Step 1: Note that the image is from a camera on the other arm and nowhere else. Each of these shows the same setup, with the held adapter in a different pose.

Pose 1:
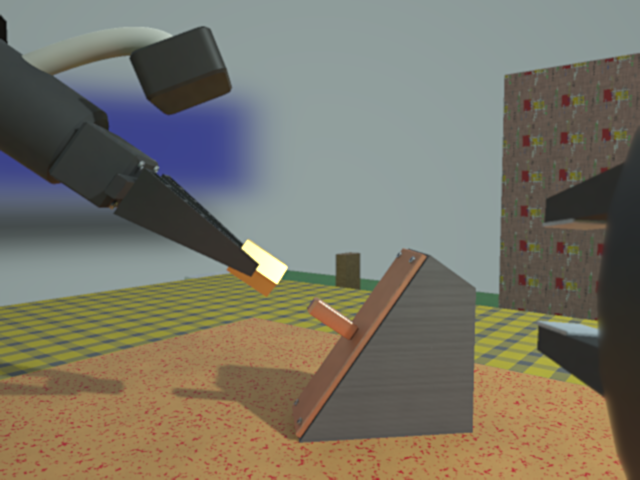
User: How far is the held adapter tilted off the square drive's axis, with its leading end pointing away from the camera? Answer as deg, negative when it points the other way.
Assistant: 0
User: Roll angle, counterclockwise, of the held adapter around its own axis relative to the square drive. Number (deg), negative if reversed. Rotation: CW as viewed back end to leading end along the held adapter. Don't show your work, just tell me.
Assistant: 0
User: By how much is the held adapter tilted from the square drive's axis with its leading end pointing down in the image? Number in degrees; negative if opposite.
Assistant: 0
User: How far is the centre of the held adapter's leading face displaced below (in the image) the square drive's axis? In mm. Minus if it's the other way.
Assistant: 0.0
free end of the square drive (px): (311, 303)
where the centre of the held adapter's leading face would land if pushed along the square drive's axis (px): (311, 303)

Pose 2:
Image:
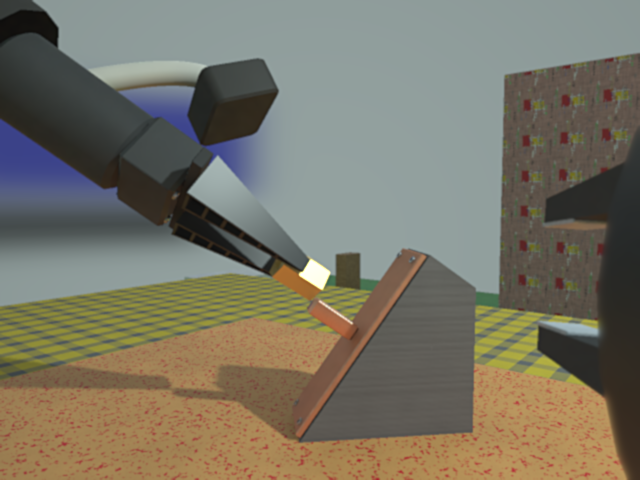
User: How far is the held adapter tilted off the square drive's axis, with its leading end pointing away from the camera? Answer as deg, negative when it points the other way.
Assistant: 9
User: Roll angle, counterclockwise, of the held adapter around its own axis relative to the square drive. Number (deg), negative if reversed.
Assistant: -2
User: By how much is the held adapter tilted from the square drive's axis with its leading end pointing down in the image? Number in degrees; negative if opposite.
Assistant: -2
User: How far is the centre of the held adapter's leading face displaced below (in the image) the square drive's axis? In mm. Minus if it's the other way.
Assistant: -11.6
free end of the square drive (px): (311, 303)
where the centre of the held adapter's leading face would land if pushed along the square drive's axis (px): (320, 286)

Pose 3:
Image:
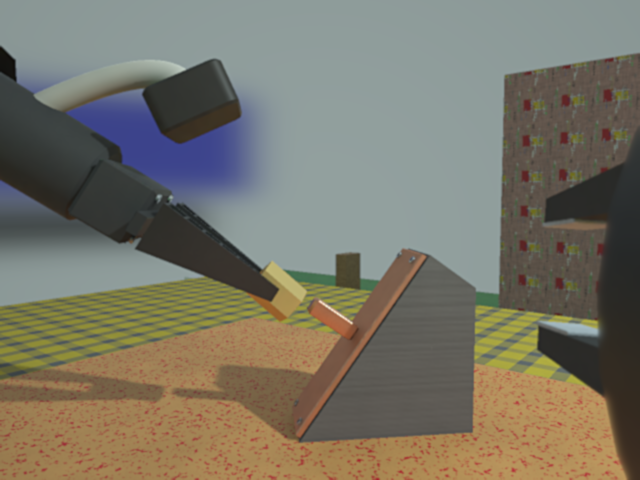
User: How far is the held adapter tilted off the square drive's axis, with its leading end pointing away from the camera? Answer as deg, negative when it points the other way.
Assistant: 0
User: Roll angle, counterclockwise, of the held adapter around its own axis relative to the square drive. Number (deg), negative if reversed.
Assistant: -29
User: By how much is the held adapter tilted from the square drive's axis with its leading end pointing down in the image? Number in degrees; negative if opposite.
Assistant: 7
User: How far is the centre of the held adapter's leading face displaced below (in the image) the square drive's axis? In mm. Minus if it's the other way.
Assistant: 6.8
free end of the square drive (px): (311, 303)
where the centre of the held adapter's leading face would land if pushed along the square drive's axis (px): (304, 313)

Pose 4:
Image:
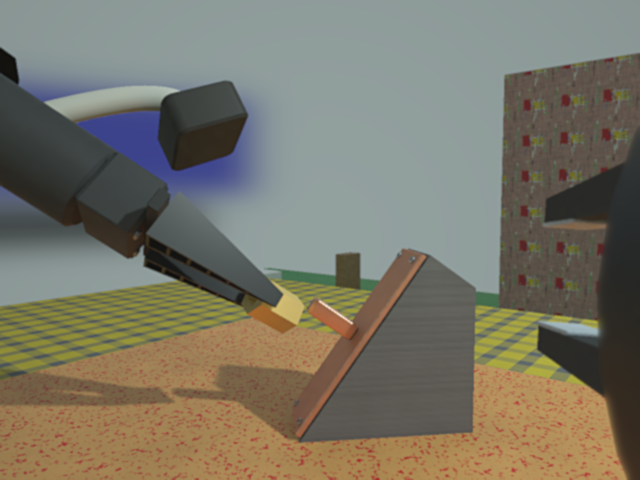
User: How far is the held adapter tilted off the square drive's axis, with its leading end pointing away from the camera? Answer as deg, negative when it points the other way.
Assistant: 24
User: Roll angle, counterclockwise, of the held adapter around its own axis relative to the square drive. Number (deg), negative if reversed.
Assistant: -4
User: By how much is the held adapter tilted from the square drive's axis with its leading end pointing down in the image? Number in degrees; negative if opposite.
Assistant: -2
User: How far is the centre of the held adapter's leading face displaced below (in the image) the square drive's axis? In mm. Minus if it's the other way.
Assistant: 11.7
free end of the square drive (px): (311, 303)
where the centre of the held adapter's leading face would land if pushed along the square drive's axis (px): (298, 320)

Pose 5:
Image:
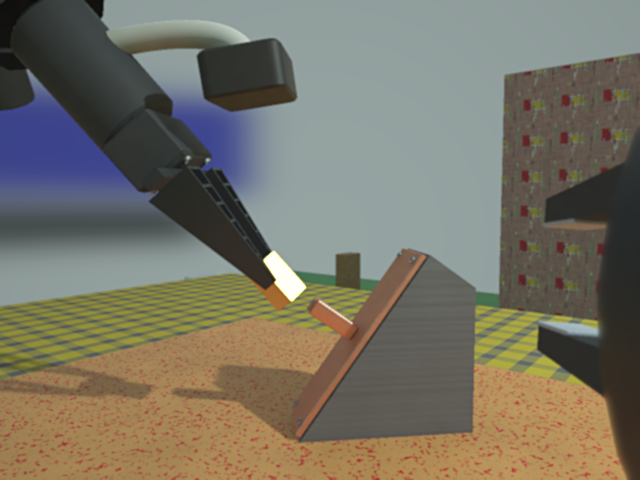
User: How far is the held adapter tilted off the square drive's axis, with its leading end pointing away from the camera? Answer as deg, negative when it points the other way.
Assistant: -3
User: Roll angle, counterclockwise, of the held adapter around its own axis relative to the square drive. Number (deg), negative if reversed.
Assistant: -1
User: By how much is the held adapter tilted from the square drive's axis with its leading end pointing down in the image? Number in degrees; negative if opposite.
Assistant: 14
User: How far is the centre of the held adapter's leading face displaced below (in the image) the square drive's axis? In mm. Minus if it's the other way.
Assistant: 3.3
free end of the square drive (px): (311, 303)
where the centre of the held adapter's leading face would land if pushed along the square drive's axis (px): (308, 309)

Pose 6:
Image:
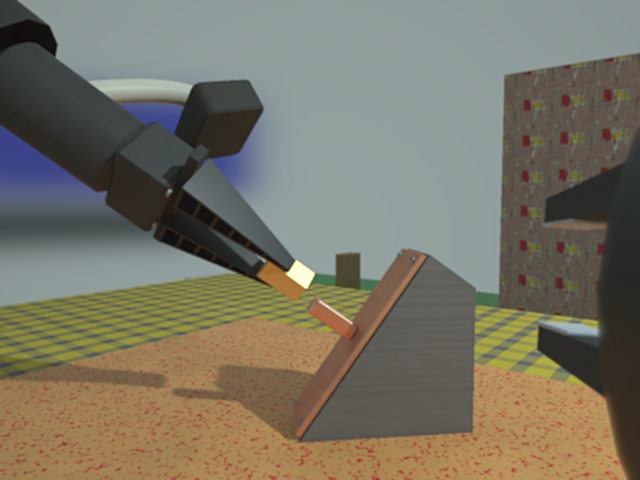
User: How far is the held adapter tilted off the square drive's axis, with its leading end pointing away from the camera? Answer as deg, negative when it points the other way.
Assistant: 0
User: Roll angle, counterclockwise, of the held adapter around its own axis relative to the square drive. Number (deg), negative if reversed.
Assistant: 9
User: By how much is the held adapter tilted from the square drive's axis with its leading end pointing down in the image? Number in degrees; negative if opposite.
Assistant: 1
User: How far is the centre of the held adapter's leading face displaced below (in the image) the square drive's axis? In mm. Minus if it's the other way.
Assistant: -5.3
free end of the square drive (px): (311, 303)
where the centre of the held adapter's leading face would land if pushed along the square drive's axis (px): (312, 293)

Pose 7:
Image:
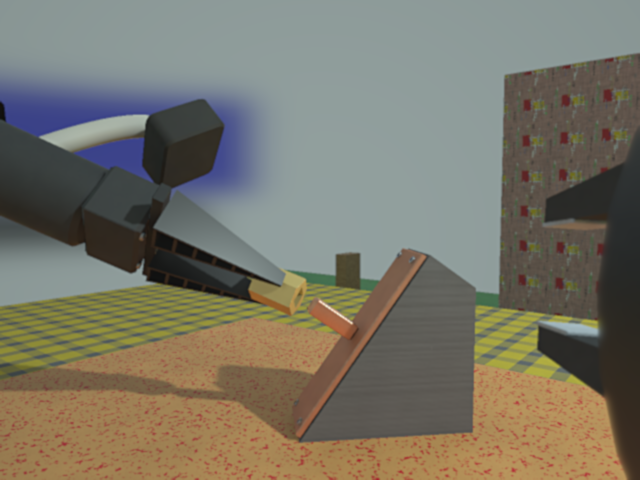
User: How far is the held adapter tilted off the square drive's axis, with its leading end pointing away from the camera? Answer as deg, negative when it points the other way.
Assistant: -25
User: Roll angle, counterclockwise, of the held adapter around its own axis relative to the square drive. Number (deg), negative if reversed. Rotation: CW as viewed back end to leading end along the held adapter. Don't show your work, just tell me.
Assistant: 28
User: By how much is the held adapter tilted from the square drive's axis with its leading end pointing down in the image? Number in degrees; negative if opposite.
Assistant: -10
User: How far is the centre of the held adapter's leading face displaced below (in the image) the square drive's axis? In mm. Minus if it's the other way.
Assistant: 1.0
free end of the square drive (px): (311, 303)
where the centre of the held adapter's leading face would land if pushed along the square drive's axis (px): (308, 304)

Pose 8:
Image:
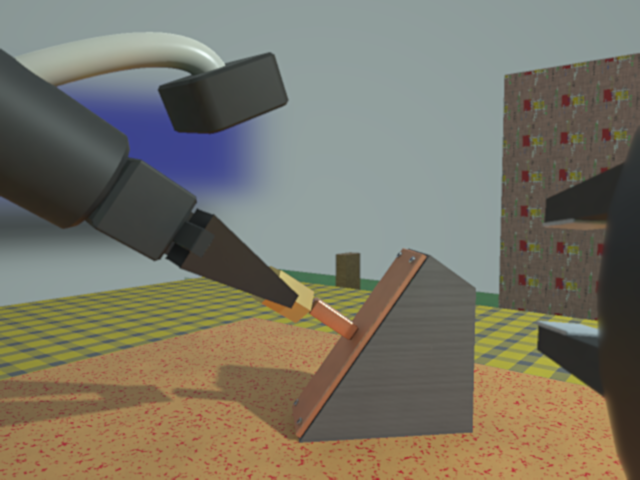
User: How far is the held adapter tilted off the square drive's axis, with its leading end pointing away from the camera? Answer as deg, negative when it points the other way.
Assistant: 27
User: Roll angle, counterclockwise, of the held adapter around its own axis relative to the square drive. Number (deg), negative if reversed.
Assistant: 10
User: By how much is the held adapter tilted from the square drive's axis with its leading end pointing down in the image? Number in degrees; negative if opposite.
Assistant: -2
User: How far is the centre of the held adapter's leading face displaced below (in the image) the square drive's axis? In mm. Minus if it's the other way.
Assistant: 3.9
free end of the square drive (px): (311, 303)
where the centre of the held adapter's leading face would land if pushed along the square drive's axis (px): (307, 309)
